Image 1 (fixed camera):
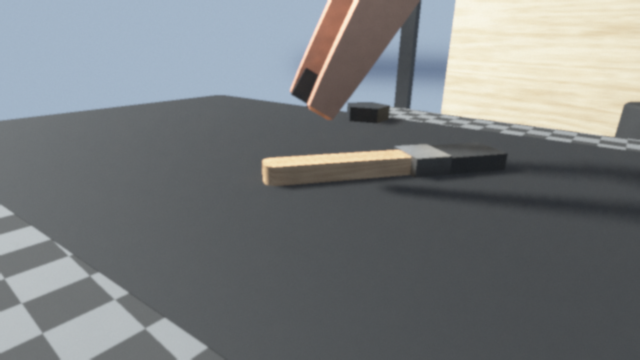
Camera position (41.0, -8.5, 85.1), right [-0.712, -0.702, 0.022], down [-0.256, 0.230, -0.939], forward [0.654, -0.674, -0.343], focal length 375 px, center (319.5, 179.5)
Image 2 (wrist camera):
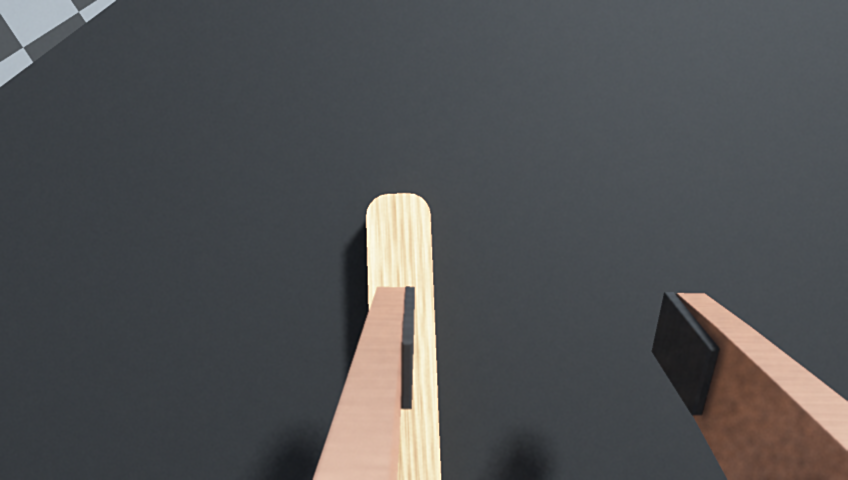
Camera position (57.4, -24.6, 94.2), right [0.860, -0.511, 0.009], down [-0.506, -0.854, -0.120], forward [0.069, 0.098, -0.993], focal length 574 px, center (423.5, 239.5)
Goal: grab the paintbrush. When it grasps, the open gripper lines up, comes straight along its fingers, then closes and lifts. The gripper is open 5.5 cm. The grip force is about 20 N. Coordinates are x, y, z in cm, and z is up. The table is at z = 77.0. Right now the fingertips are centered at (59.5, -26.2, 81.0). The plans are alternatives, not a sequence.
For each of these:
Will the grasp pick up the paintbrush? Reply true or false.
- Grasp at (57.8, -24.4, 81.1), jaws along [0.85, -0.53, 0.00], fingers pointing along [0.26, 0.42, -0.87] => false
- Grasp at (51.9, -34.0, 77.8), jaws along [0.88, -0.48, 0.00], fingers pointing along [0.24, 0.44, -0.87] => true
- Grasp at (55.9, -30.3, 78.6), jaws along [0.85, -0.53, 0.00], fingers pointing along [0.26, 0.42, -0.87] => false
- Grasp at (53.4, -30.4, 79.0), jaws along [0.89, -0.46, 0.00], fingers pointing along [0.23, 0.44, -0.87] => false
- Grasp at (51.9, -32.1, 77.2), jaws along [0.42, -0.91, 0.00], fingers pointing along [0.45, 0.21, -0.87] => false
